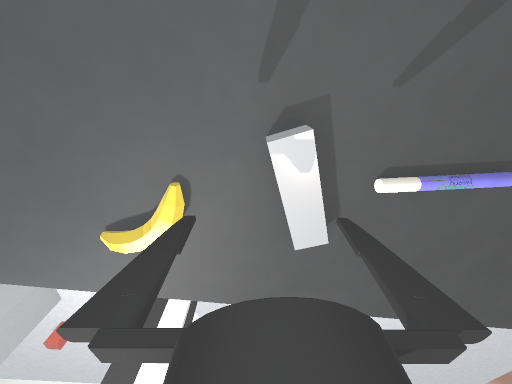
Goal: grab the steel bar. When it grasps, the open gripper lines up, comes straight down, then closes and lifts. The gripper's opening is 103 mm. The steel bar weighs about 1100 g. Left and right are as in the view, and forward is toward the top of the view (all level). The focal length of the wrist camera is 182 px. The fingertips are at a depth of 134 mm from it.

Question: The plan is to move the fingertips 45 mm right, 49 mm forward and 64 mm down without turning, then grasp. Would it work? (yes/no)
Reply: no

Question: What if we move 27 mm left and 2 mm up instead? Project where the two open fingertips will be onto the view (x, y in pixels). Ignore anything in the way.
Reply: (157, 219) and (299, 221)

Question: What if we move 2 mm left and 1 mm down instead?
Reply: (194, 216) and (333, 218)
